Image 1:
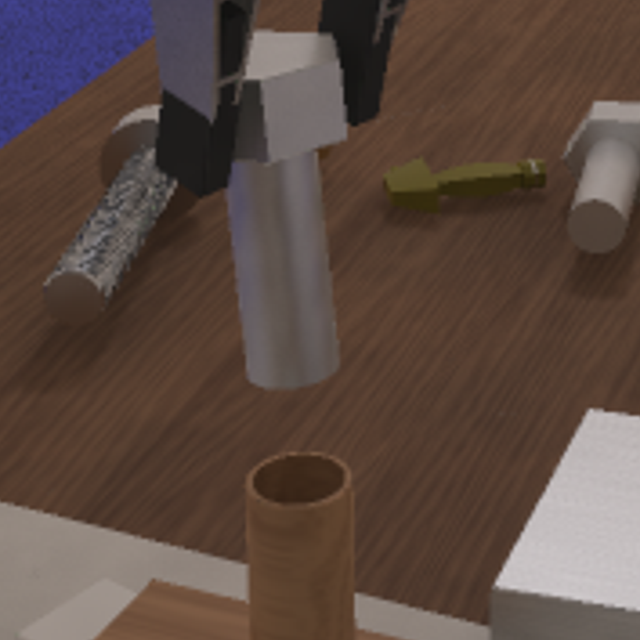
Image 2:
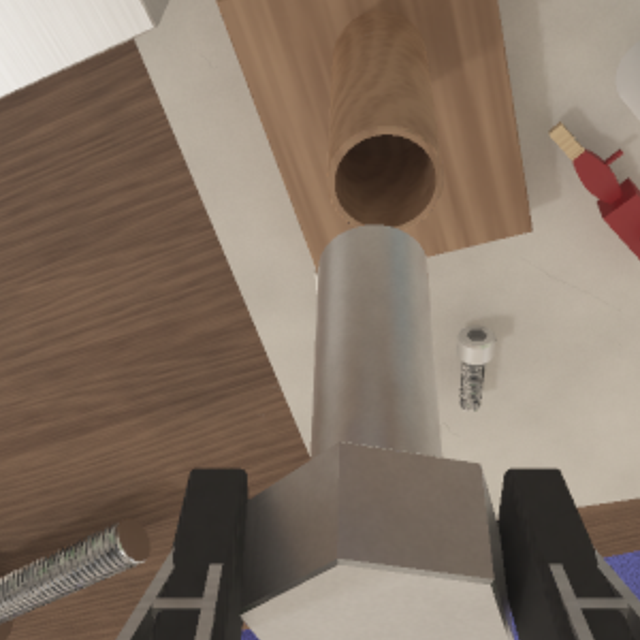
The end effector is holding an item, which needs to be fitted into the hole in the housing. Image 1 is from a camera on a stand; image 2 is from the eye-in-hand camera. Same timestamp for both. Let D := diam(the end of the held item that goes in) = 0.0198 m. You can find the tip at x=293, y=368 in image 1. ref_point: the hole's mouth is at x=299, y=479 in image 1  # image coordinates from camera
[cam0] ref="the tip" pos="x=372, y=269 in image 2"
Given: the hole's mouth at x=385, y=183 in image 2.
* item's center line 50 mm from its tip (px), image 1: x=269, y=151
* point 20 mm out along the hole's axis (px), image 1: x=297, y=397
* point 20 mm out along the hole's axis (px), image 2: x=387, y=238
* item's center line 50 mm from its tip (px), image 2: x=376, y=496
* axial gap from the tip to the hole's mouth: 0.0246 m
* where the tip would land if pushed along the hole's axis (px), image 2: x=371, y=199
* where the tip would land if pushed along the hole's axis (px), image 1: x=296, y=468

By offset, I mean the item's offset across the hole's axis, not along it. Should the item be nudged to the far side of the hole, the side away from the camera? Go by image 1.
No

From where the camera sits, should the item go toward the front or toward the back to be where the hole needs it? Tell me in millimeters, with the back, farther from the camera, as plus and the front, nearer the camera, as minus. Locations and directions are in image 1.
-4.5 mm

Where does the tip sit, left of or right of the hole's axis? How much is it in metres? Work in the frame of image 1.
left, 0.0007 m

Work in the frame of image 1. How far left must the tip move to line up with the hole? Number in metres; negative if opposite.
-0.0007

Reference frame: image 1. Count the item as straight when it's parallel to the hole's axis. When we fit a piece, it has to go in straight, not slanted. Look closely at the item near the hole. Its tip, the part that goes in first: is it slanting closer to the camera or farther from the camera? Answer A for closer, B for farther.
A

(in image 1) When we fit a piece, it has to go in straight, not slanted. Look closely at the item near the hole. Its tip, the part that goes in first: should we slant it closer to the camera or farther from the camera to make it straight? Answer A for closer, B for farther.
B

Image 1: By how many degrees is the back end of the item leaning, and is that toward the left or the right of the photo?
5°, toward the left.

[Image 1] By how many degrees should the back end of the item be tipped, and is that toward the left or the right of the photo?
5°, toward the right.
